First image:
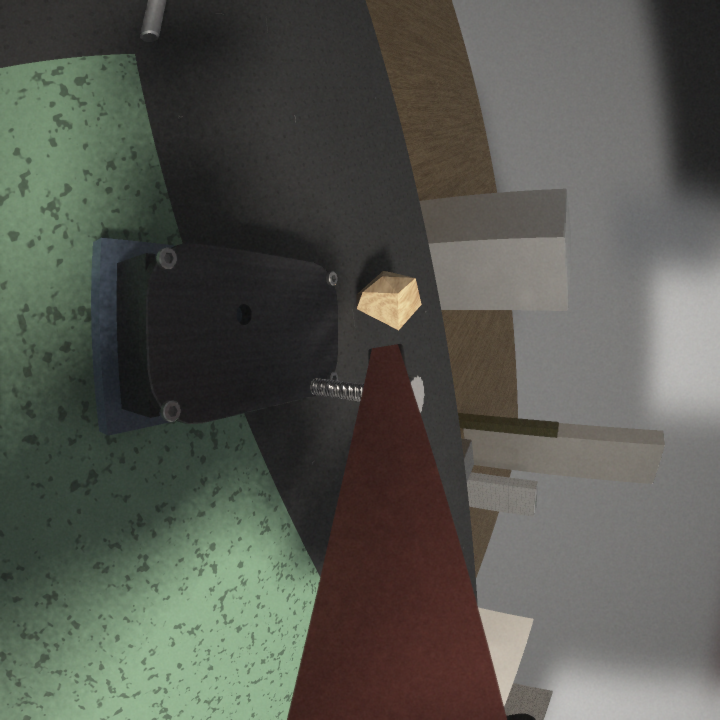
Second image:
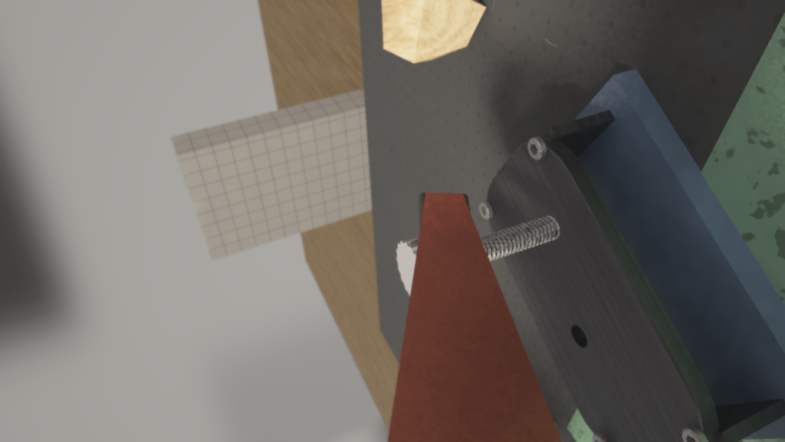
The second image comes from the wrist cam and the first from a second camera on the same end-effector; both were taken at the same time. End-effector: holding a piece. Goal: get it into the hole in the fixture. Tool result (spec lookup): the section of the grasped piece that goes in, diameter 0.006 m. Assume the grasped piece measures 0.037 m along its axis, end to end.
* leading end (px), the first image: (314, 386)
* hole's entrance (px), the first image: (244, 314)
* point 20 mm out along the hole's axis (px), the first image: (294, 312)
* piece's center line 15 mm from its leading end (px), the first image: (352, 391)
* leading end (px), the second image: (552, 227)
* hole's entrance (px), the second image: (579, 336)
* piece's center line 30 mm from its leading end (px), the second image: (439, 263)
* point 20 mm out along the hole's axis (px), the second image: (515, 364)
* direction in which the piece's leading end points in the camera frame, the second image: [0.91, -0.26, 0.32]
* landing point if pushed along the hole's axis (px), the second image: (577, 218)
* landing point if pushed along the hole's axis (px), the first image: (298, 384)
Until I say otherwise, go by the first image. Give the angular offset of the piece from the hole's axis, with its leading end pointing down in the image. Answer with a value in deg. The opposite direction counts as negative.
-2
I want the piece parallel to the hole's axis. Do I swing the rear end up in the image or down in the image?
up
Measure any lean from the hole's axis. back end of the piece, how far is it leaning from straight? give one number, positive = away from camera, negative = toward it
+2°
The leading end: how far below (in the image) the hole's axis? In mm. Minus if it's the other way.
22.1
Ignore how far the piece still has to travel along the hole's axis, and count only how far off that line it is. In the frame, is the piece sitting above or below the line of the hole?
Below
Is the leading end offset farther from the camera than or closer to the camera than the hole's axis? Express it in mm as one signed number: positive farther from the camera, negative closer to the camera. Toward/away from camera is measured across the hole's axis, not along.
27.3
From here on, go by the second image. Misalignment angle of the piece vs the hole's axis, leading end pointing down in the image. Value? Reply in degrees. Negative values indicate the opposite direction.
1
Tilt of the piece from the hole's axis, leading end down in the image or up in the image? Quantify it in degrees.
down, 1 deg
